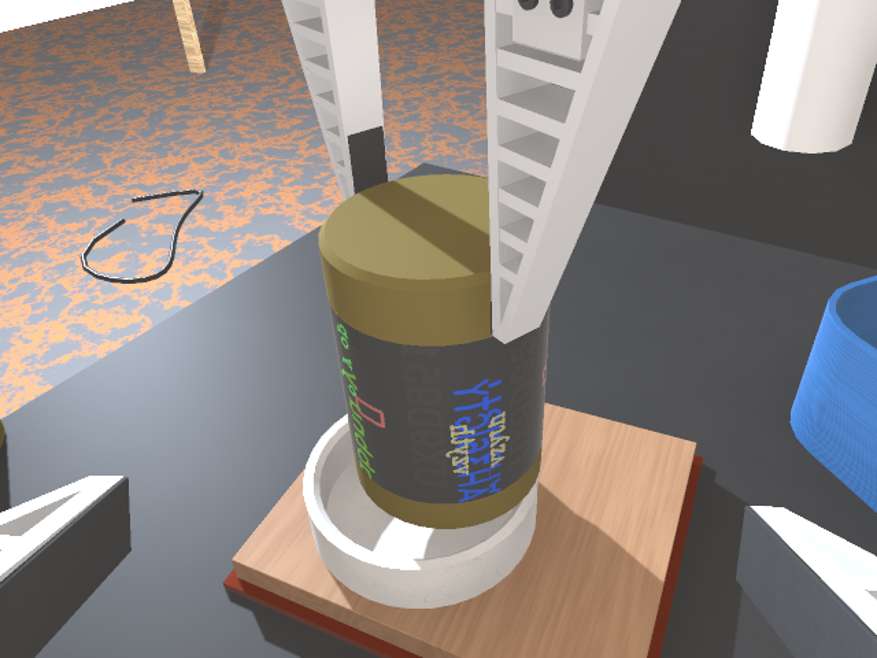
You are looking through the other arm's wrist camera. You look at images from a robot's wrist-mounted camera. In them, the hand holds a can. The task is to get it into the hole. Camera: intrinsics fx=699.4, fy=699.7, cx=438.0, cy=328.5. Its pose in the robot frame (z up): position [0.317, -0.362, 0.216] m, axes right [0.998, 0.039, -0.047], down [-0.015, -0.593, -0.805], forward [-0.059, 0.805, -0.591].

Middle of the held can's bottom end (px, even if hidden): x=448, y=457
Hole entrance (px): x=420, y=468
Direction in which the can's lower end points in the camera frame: [0.05, 0.81, 0.59]
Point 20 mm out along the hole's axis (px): x=416, y=426
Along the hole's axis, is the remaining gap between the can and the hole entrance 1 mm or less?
Yes
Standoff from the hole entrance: 0.5 mm
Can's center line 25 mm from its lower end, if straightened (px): x=445, y=404
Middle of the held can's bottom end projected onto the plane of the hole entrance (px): x=448, y=458
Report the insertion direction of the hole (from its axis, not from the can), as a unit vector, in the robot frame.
[0.00, 0.00, -1.00]
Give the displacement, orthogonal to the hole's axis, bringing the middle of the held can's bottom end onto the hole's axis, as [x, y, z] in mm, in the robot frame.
[-9.6, -4.6, 0.0]
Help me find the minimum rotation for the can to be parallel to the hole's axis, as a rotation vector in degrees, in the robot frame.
[0, 0, 0]
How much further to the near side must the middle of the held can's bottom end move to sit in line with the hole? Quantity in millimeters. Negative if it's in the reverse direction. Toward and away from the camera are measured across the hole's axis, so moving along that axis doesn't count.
3.6
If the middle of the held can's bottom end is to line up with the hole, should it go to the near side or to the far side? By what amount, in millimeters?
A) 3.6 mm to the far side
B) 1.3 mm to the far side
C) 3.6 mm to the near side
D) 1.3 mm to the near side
C
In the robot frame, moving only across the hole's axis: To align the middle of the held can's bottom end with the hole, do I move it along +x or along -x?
-x
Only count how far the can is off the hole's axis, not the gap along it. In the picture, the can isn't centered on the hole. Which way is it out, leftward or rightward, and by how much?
Rightward, 10.0 mm
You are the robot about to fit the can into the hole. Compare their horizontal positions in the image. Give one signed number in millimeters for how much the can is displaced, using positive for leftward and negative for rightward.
-10.0 mm
